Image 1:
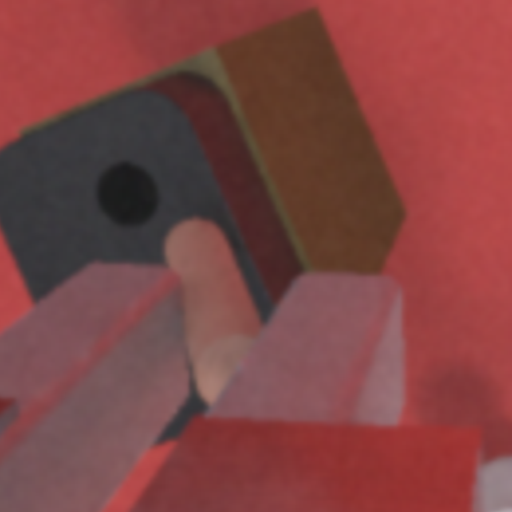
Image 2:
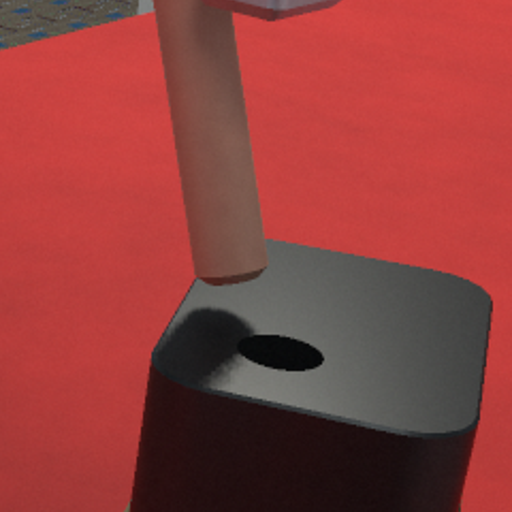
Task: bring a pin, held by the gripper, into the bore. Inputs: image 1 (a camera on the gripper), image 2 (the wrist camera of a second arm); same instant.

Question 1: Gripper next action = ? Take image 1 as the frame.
Swing the pin's tail end 20° to the left, pivoting on its tip. Move the pin 11 mm to the left and 6 mm toward the top of the picture. Then push it straight in.
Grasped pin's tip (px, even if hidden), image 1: (195, 247)
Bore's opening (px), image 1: (127, 194)
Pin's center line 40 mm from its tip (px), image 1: (225, 337)
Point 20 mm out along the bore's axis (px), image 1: (80, 226)
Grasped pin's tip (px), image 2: (232, 279)
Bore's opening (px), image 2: (280, 352)
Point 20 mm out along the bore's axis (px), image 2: (309, 185)
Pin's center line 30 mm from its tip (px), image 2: (195, 28)
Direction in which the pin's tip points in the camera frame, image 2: [0.17, 0.97, 0.17]
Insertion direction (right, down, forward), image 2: [-0.08, 0.92, 0.39]
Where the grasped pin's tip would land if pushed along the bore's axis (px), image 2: (228, 307)
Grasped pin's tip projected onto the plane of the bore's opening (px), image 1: (202, 240)
